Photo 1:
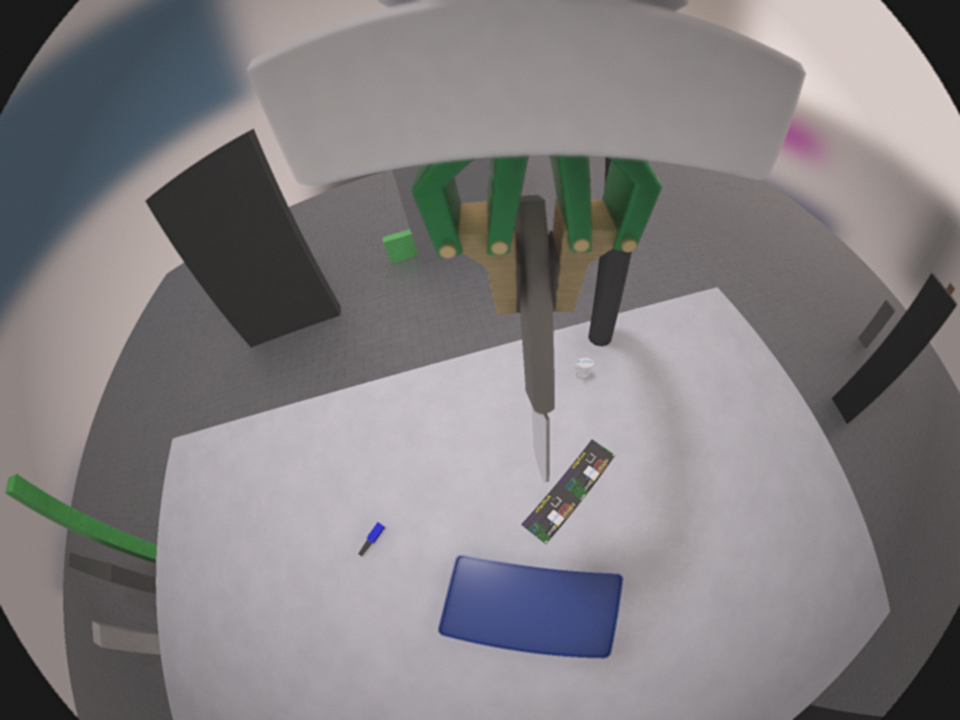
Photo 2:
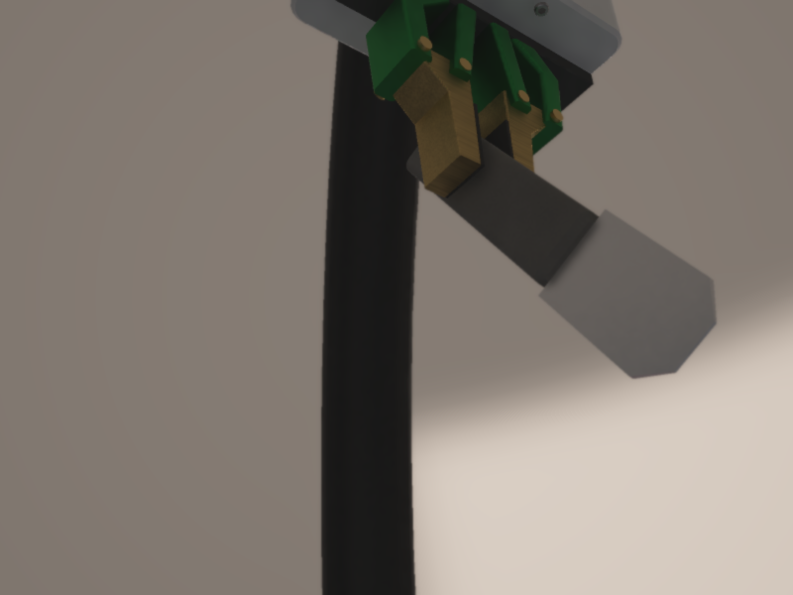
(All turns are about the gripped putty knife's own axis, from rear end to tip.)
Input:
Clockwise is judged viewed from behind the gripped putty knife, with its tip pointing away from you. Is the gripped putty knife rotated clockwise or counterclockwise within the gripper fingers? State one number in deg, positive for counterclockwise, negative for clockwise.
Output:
9.3
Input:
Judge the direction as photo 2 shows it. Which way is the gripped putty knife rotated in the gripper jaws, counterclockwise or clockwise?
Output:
clockwise
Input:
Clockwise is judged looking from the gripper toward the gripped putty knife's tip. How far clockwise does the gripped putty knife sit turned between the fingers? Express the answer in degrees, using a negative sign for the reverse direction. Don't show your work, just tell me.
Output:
-9.3
